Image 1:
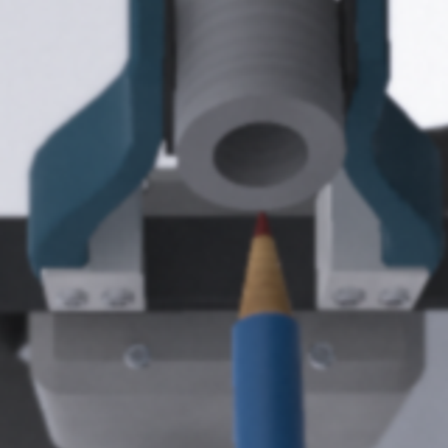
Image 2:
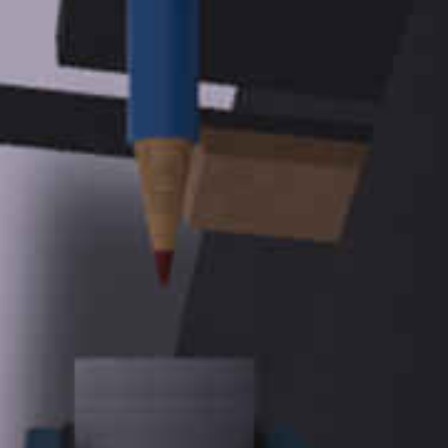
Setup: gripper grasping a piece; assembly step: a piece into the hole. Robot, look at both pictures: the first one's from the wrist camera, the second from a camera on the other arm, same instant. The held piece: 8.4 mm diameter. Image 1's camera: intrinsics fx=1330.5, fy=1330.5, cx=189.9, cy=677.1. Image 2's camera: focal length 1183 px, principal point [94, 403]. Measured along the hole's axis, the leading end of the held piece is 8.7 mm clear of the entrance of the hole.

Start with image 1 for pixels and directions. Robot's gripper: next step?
It's lined up and straight, so guide it straight in.
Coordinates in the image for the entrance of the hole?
[260, 155]
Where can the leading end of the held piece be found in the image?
[262, 213]
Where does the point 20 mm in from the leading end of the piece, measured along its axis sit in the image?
[267, 353]
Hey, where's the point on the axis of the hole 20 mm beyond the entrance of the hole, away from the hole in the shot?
[264, 291]
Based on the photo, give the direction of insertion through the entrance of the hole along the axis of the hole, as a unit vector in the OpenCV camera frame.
[-0.01, -0.95, 0.31]
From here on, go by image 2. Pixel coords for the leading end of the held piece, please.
[163, 286]
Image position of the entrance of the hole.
[163, 358]
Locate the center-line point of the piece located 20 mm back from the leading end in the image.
[163, 118]
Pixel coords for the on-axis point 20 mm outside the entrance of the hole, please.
[163, 191]
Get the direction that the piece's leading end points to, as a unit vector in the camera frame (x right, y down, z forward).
[0.00, 1.00, 0.03]
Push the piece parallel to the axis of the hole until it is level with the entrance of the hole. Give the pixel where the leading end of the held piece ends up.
[163, 358]
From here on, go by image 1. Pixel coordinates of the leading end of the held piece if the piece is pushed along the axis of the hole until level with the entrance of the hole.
[260, 155]
